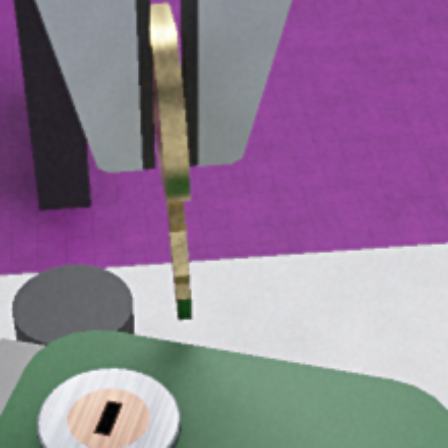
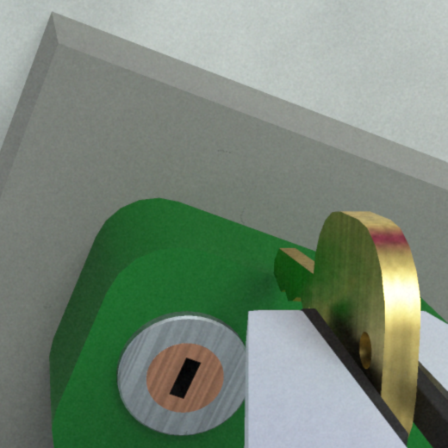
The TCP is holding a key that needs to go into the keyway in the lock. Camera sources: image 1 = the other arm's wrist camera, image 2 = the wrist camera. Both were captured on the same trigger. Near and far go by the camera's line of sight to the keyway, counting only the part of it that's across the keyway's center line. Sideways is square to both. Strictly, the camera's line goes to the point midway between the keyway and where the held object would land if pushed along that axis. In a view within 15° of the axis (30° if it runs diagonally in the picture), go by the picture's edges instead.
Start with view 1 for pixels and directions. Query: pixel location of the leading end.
[184, 316]
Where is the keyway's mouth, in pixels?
[108, 418]
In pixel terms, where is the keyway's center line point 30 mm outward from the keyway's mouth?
[96, 274]
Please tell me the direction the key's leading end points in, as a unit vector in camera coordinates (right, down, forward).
[0.08, 0.81, 0.57]
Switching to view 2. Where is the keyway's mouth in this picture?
[184, 378]
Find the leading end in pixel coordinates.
[281, 266]
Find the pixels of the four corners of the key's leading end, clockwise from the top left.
[274, 260], [290, 260], [289, 273], [273, 273]
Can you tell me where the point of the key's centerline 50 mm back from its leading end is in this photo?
[393, 359]
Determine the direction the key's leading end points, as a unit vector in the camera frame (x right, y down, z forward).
[0.04, -0.14, 0.99]
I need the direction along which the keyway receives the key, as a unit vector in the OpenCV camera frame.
[0.00, -0.31, 0.95]
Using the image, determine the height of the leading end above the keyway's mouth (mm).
1.4 mm
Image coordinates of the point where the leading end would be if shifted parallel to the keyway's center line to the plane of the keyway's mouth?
[279, 263]
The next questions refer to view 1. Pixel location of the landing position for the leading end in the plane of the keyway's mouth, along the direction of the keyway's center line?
[184, 322]
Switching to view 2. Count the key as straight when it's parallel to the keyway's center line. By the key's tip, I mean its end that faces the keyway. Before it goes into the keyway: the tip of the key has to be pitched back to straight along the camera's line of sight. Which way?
Toward the lens
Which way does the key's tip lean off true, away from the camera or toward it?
Away
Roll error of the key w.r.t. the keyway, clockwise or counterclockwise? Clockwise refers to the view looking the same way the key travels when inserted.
Counterclockwise
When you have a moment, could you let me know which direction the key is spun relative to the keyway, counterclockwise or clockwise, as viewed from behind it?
Counterclockwise
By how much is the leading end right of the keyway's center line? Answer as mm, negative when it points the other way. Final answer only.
+22.4
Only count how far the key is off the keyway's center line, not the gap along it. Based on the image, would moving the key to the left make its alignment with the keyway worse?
No
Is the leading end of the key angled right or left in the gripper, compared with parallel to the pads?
Right
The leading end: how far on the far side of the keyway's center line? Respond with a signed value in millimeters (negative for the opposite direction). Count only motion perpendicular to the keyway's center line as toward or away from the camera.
-11.8
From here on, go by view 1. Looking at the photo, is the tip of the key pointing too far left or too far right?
It's pointing too far right.
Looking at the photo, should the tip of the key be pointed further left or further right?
It should be pointed further left.
